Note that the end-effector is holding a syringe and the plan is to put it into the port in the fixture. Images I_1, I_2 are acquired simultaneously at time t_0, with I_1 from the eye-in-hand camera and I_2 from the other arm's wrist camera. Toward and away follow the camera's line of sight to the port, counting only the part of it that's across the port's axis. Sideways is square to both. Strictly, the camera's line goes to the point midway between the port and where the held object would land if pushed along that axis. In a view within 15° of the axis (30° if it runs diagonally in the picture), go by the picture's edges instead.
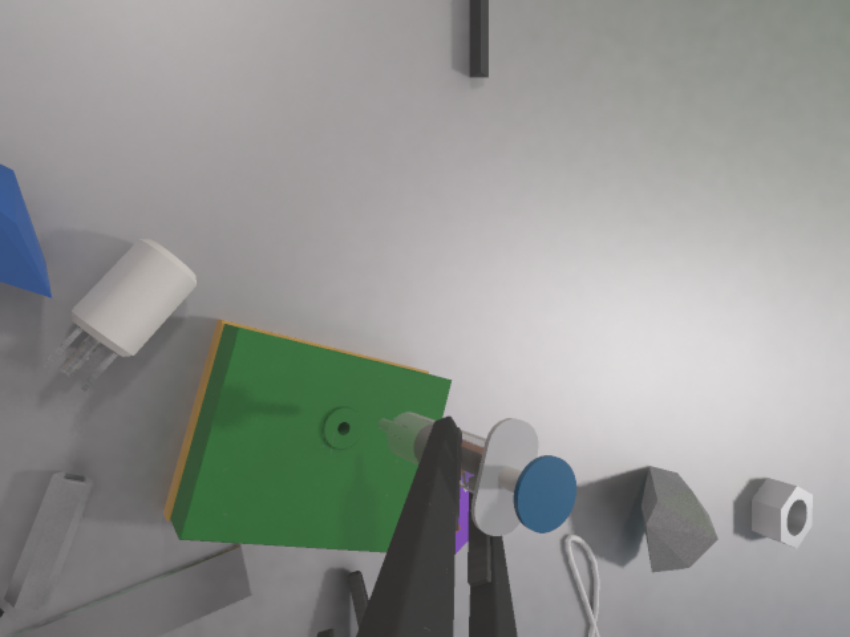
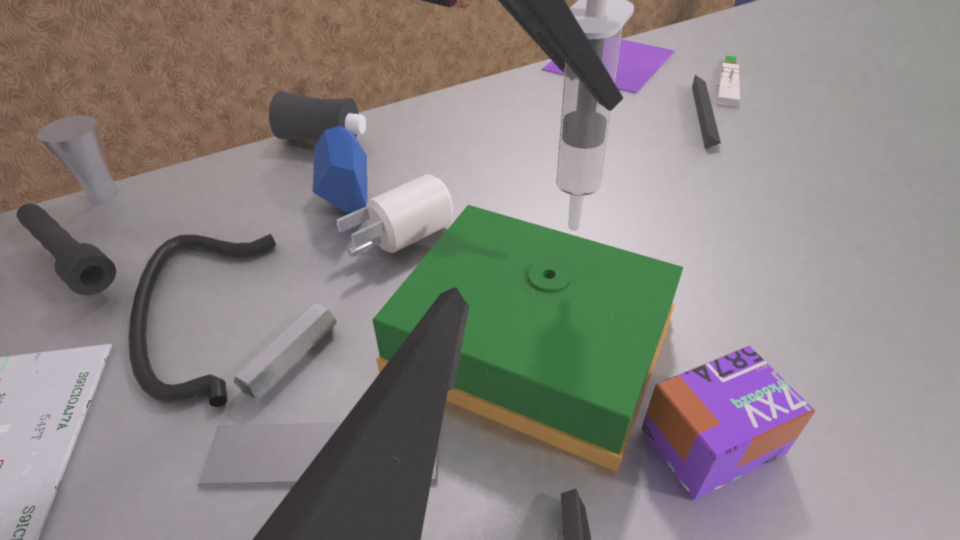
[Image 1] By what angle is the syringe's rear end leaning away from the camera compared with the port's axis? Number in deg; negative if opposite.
-1
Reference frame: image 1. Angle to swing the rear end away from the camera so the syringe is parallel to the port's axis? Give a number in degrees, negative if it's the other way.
1
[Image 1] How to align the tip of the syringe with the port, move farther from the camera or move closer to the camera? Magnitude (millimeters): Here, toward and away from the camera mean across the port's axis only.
3.4 mm closer
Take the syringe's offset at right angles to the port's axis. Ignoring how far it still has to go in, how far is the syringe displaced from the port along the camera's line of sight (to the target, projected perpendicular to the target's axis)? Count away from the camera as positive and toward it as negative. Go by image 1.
+3.4 mm
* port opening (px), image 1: (343, 428)
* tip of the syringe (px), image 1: (382, 423)
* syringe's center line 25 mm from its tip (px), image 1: (417, 438)
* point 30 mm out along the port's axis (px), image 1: (379, 448)
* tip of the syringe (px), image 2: (573, 227)
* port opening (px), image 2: (548, 274)
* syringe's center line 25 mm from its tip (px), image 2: (580, 165)
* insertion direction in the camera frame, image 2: [0.01, 0.73, 0.69]
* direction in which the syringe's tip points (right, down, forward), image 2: [0.02, 0.74, 0.67]
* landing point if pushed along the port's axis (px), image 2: (568, 267)
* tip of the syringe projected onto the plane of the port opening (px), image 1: (360, 413)
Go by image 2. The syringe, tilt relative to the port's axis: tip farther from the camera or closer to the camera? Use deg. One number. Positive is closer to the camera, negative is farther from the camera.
1
